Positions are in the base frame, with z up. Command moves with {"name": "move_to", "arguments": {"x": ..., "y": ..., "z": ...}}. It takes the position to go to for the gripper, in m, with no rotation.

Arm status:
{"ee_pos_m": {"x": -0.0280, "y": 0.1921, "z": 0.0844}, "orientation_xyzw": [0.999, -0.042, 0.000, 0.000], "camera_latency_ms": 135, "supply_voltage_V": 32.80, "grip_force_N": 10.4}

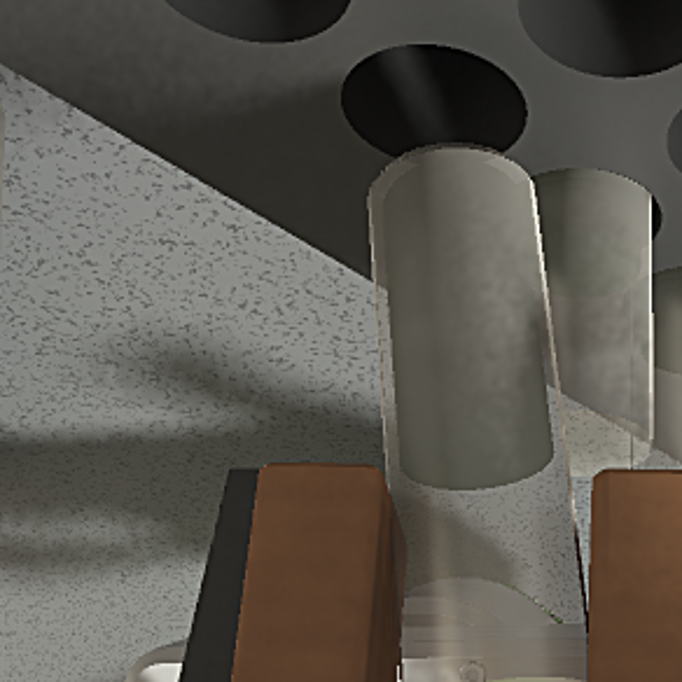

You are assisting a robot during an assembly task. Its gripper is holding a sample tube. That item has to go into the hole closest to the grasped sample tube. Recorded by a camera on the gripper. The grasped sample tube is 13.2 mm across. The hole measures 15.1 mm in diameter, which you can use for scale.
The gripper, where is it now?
{"x": -0.0280, "y": 0.1921, "z": 0.0844}
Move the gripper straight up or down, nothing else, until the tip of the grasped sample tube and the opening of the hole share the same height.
{"name": "move_to", "arguments": {"x": -0.0280, "y": 0.1921, "z": 0.0774}}
